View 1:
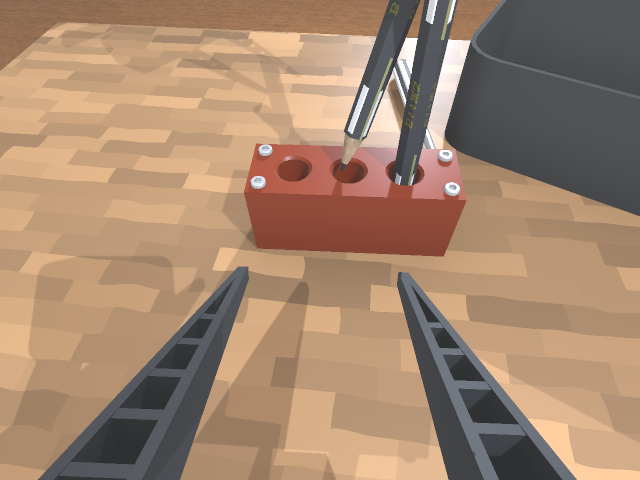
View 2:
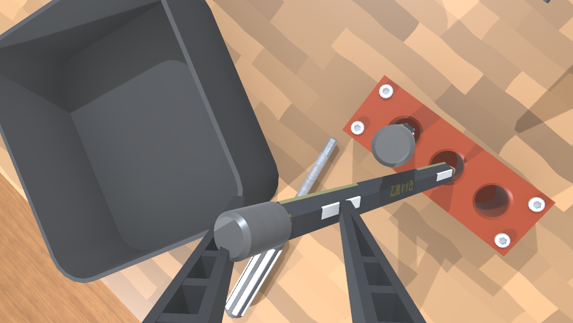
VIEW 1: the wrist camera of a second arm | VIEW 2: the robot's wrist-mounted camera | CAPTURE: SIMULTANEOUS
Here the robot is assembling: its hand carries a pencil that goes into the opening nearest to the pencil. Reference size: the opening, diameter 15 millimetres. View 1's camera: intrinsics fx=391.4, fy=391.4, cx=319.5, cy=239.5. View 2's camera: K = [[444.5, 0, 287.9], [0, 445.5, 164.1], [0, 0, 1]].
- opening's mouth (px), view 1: [348, 170]
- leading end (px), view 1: [341, 171]
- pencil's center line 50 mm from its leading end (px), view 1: [384, 56]
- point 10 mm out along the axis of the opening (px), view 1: [349, 152]
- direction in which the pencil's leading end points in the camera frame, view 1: [-0.28, 0.73, 0.62]
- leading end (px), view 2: [455, 169]
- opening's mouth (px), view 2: [447, 167]
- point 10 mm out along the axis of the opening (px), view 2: [449, 169]
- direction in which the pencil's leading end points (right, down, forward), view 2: [0.60, -0.08, 0.80]
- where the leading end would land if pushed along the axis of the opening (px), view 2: [455, 169]
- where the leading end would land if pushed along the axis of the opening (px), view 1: [341, 171]
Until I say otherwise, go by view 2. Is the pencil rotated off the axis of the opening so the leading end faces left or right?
right
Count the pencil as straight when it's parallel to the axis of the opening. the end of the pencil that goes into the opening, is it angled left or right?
right
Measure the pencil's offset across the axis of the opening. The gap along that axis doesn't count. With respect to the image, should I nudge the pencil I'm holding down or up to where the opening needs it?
up
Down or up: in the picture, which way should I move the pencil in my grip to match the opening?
up
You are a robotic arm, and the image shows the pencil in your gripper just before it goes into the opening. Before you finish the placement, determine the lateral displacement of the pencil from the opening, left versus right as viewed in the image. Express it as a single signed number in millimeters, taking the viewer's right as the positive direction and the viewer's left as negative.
+3.2 mm
